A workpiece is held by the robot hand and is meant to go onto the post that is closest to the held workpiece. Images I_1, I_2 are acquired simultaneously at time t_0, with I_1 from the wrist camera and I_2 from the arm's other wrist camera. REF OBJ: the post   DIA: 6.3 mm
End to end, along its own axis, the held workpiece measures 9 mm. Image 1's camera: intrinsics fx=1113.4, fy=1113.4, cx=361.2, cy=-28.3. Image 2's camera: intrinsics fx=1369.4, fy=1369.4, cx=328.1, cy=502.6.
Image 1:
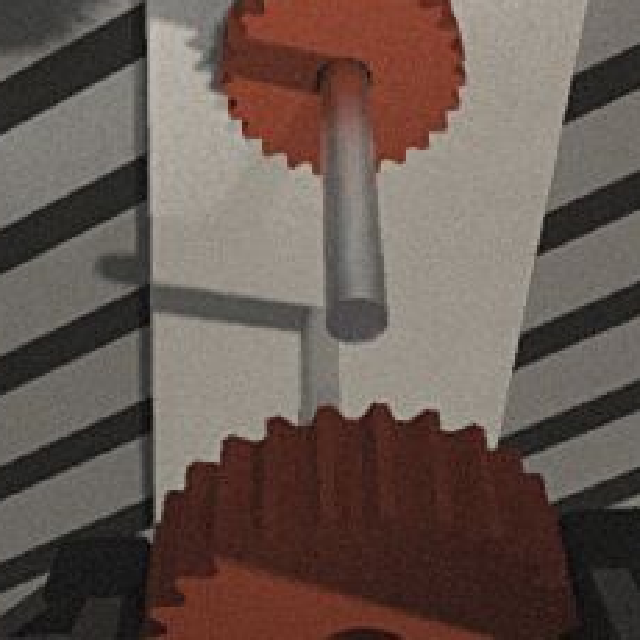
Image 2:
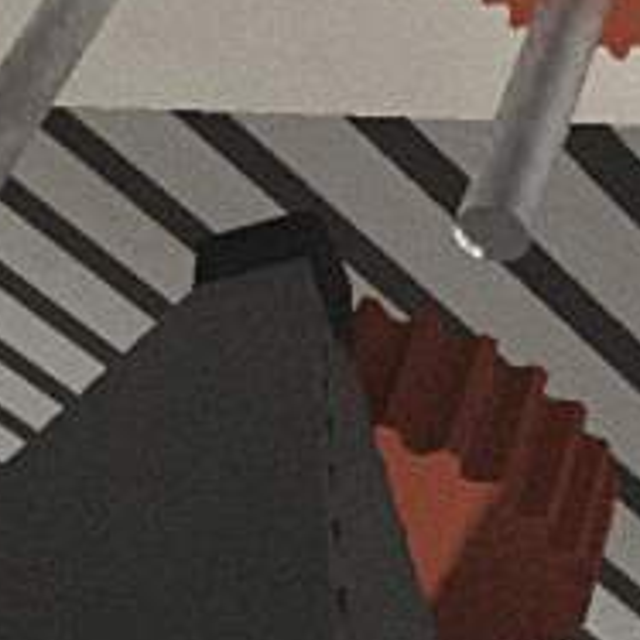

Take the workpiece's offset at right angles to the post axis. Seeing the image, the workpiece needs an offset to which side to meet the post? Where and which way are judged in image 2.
The right

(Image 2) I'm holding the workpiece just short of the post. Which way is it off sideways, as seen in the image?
Left.

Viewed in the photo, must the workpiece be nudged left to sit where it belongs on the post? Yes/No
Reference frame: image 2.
No
